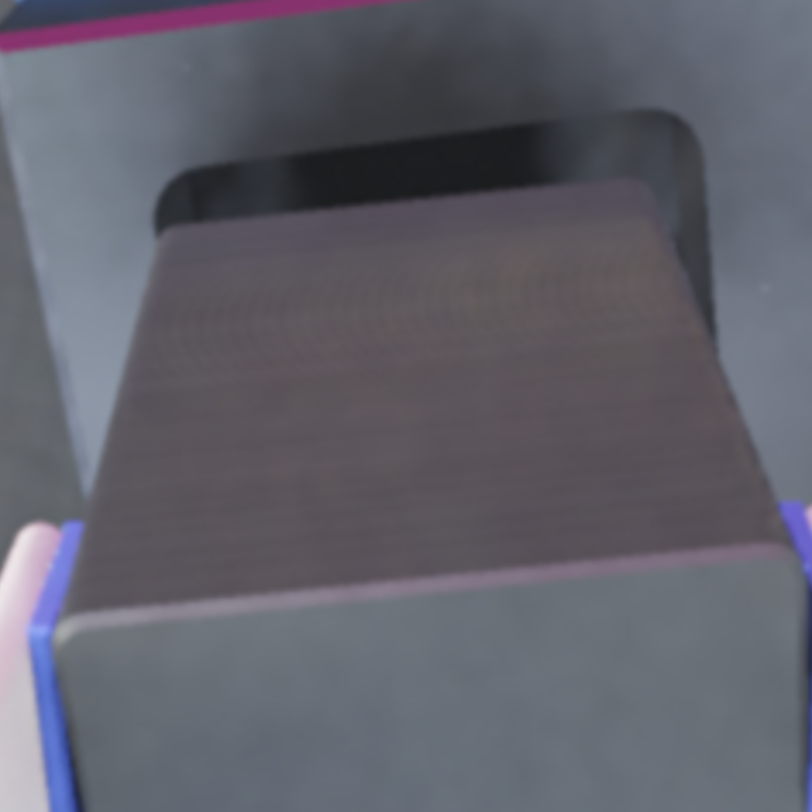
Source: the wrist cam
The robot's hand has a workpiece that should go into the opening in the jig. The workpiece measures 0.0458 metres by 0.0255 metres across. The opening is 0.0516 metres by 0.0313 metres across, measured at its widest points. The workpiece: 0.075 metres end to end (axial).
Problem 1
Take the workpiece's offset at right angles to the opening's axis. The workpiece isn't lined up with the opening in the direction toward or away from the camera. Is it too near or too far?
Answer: Too far

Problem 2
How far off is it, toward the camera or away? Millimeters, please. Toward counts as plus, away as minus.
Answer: -1.7 mm

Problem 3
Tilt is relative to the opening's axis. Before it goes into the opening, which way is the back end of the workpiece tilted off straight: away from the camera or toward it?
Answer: The back end is tilted 3° away from the camera.

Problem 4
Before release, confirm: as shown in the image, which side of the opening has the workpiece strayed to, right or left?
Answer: Left

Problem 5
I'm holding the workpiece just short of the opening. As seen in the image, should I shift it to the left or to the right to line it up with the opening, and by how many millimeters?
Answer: To the right, 2.5 mm

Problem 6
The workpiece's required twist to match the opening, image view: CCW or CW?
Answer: CCW

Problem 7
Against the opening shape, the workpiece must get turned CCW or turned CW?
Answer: CCW

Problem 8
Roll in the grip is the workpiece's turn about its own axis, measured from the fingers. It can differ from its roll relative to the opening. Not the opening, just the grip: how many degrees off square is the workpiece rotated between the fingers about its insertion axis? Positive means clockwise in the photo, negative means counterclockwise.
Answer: -4°

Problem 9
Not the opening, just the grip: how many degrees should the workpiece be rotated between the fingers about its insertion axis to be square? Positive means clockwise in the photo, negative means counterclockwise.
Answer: 4°
